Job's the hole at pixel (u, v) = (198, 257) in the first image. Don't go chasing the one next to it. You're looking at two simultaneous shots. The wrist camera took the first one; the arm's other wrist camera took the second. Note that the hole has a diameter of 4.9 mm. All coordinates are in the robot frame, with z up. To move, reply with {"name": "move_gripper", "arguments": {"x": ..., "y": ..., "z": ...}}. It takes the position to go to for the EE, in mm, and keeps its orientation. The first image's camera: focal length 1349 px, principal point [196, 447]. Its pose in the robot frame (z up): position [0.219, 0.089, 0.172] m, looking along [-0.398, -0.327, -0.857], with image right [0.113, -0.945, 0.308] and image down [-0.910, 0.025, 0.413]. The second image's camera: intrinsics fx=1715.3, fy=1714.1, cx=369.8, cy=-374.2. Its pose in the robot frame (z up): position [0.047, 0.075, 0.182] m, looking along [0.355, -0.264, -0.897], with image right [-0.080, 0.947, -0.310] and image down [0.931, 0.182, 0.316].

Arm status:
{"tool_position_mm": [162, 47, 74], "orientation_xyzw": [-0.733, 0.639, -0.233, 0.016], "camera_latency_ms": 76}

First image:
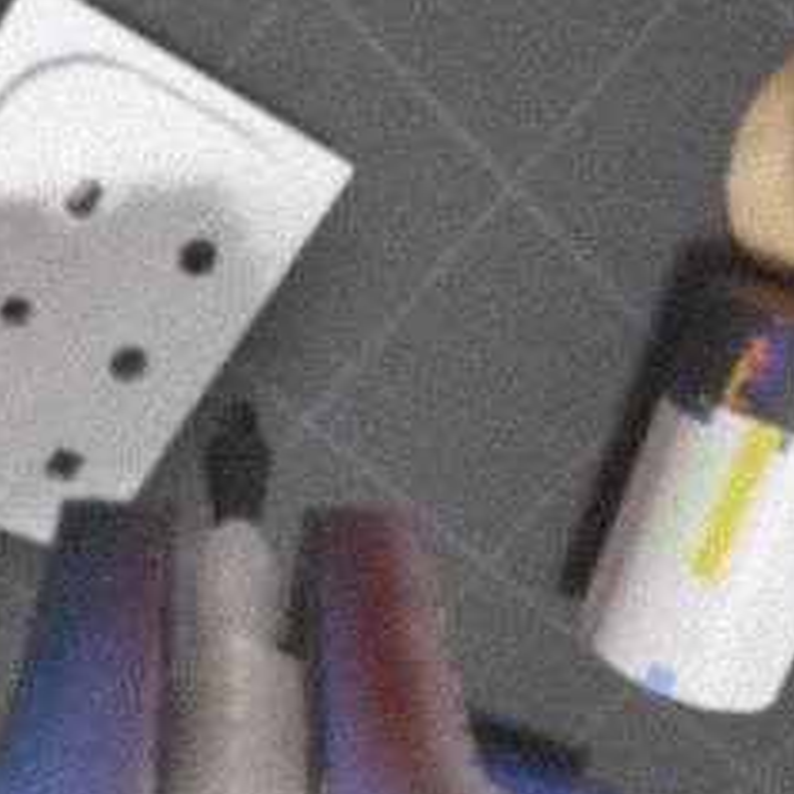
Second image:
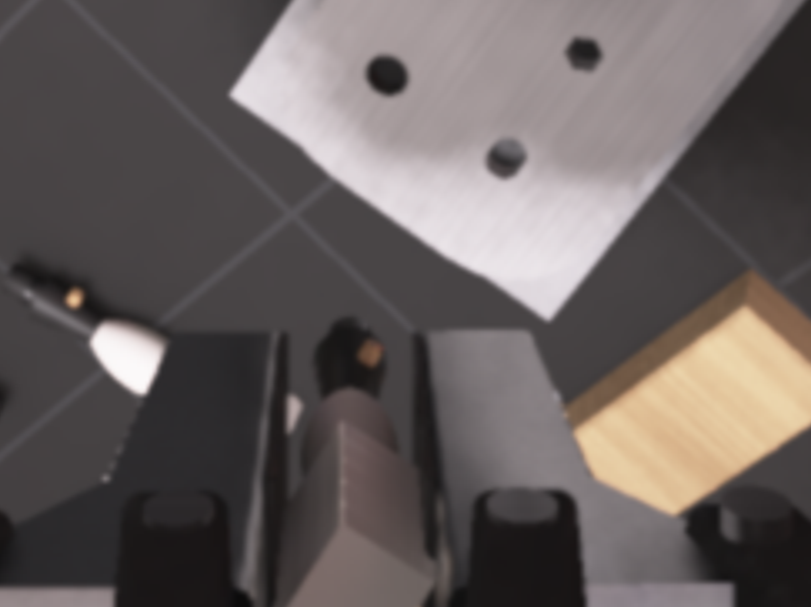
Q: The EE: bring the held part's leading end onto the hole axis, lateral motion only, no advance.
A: {"name": "move_gripper", "arguments": {"x": 159, "y": 39, "z": 74}}
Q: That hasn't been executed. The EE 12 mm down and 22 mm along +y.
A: {"name": "move_gripper", "arguments": {"x": 162, "y": 69, "z": 62}}
